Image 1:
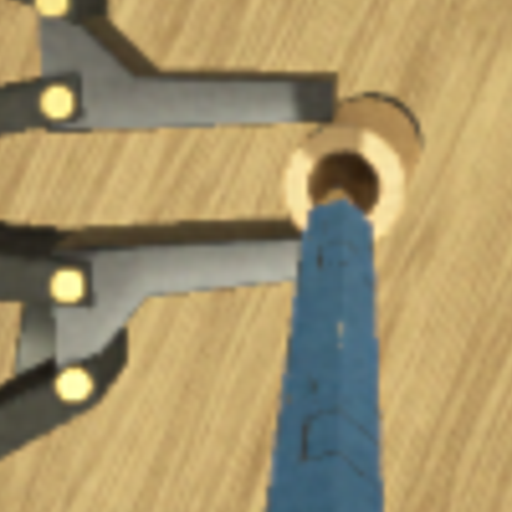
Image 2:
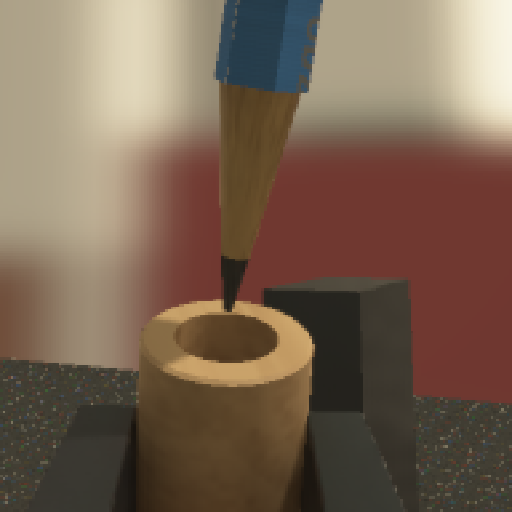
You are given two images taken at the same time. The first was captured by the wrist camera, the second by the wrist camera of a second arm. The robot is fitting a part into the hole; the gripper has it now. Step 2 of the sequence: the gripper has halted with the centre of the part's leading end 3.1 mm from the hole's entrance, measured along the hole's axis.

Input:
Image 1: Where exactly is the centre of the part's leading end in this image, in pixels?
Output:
(339, 190)

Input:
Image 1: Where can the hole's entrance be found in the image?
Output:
(343, 186)

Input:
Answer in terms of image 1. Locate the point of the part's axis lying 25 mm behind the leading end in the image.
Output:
(336, 237)

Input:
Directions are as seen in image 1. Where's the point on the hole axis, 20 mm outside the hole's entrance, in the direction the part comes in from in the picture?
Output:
(329, 209)

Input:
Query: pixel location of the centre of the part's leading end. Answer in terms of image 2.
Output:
(227, 310)

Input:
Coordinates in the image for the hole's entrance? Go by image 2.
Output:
(226, 336)

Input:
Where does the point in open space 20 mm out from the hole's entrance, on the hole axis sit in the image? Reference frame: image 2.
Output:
(235, 150)

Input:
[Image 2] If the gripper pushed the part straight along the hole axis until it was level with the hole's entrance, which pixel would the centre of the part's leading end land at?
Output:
(226, 337)

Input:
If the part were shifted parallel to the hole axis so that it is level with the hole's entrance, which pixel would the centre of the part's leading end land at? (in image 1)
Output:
(341, 186)

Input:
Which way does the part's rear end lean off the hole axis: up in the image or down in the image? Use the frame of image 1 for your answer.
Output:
down

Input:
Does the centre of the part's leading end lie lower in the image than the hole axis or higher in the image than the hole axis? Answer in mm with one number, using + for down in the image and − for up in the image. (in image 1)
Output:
0

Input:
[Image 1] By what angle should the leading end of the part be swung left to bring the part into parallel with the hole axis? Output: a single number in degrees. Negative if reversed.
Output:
-5

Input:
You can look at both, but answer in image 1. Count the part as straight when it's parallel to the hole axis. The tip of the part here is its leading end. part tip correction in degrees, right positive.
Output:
5

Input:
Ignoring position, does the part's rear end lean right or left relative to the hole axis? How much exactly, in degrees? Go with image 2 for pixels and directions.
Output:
5° right

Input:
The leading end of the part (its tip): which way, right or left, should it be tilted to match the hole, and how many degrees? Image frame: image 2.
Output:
Right, 5°
